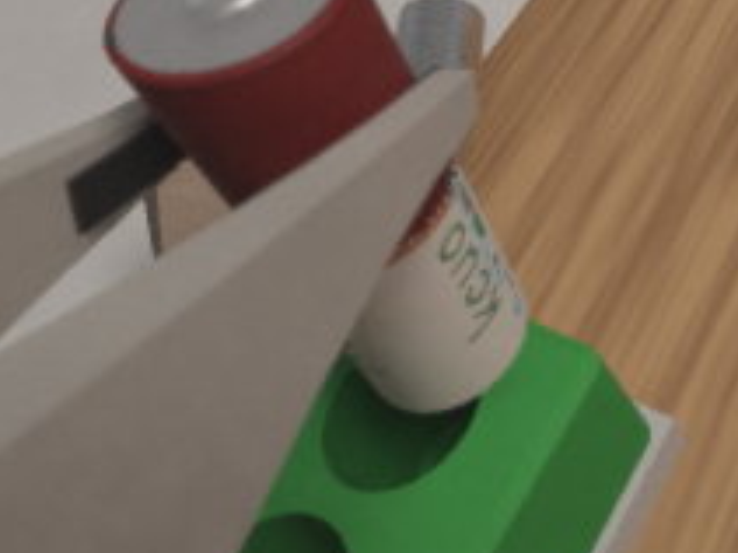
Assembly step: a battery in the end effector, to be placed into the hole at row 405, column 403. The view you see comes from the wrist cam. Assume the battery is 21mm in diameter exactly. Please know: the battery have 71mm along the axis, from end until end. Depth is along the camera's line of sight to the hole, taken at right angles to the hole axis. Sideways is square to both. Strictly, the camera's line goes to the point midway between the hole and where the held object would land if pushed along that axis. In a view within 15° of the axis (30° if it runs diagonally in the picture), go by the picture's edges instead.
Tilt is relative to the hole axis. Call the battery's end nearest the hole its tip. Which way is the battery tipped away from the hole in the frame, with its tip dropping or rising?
dropping
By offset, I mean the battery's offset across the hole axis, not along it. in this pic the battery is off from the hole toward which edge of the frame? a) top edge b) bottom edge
a
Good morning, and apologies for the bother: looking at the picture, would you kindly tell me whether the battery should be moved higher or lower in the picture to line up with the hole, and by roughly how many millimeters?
Lower, by 10 mm
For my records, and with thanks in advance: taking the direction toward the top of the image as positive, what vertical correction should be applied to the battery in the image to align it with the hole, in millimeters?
-10 mm
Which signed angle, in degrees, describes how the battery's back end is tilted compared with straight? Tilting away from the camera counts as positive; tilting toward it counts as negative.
-2°
